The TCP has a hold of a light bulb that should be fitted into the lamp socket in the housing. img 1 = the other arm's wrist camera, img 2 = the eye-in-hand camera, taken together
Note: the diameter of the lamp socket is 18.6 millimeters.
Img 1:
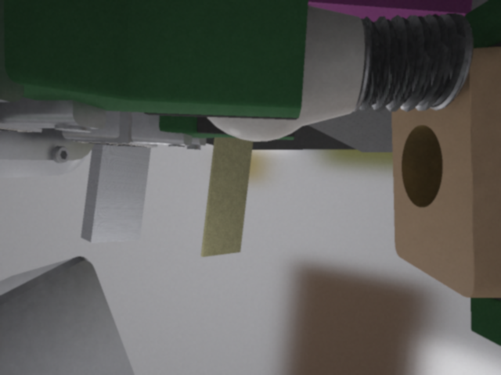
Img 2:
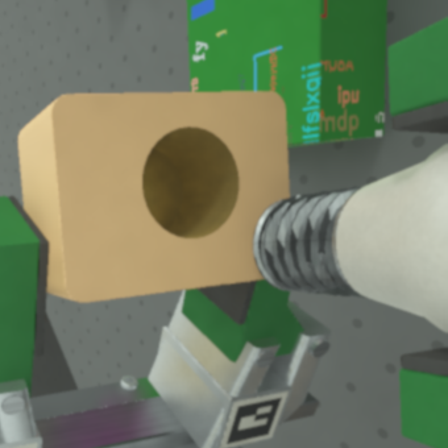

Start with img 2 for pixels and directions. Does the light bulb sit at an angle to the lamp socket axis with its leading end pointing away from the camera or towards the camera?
towards
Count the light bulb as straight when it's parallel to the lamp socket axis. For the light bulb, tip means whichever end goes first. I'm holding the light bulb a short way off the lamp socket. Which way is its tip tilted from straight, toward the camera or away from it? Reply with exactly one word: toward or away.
toward
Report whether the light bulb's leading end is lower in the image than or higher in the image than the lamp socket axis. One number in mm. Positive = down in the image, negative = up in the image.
+11.9
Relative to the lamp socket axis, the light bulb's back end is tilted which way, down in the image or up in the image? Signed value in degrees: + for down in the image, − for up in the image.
-1
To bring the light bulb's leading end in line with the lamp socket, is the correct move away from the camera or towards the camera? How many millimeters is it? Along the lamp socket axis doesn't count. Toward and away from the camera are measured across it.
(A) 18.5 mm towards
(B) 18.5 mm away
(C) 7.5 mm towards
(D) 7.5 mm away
A
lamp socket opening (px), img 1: [419, 166]
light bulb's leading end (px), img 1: [446, 64]
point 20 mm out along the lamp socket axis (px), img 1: [329, 169]
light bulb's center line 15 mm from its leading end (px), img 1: [362, 67]
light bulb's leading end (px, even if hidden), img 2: [288, 244]
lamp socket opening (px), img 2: [192, 183]
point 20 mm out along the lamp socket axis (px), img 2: [283, 164]
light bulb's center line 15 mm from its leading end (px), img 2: [368, 241]
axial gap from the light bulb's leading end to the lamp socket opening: 0.4 mm
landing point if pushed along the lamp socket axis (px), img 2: [286, 244]
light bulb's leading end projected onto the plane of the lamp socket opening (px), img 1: [449, 64]
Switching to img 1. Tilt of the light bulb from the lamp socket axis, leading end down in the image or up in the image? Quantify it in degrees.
1 degree down
